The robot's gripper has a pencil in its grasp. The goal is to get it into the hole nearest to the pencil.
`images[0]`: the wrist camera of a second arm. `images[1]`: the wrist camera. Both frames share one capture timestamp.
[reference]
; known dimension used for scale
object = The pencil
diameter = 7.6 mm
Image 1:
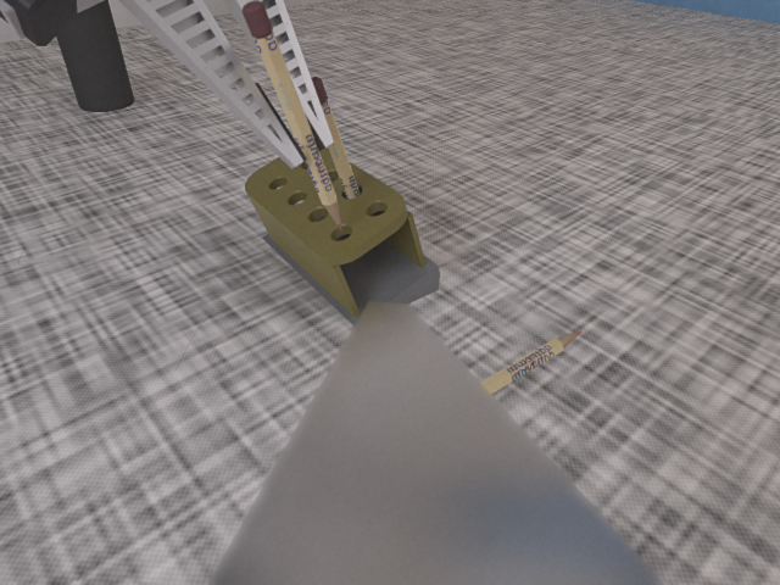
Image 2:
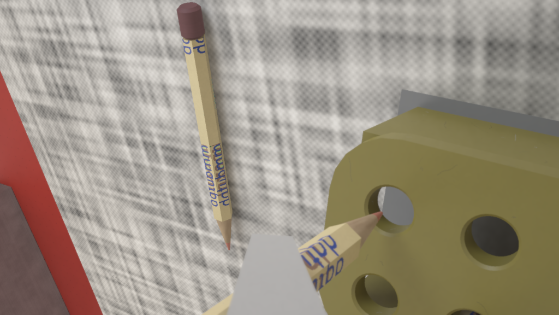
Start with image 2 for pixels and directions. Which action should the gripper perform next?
Move the pencil 1.0 mm right. Then push it straight in.
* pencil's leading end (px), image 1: (341, 229)
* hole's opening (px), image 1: (341, 232)
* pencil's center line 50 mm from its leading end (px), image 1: (304, 136)
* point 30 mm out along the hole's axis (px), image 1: (320, 180)
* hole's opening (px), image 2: (389, 211)
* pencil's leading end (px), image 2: (381, 213)
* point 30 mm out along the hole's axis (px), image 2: (322, 263)
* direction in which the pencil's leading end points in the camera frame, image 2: [0.53, -0.22, 0.82]
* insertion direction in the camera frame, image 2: [0.53, -0.22, 0.82]
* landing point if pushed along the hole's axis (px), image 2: (384, 210)
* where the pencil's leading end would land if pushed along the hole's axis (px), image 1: (342, 233)
